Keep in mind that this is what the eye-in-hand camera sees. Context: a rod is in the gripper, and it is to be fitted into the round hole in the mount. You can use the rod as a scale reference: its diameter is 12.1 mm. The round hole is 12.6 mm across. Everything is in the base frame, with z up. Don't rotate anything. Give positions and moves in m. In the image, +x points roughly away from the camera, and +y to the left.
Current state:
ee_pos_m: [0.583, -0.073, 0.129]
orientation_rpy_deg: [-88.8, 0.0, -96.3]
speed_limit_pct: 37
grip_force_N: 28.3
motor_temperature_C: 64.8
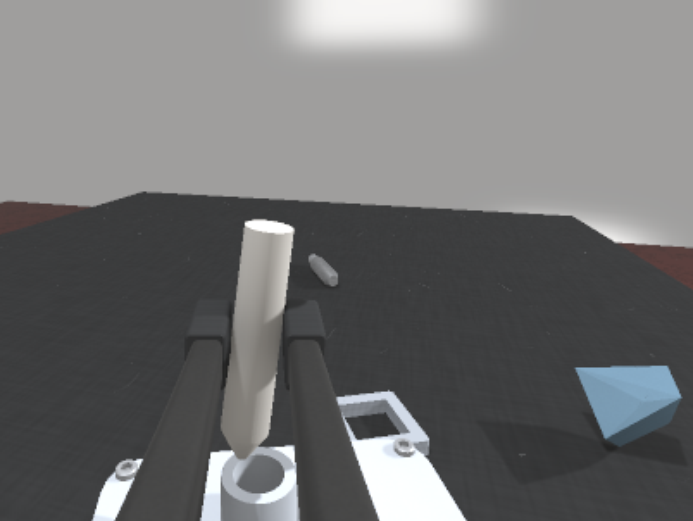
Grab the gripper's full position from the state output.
[0.583, -0.073, 0.129]

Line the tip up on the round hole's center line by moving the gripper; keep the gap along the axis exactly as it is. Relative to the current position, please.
[-0.003, -0.004, 0.000]
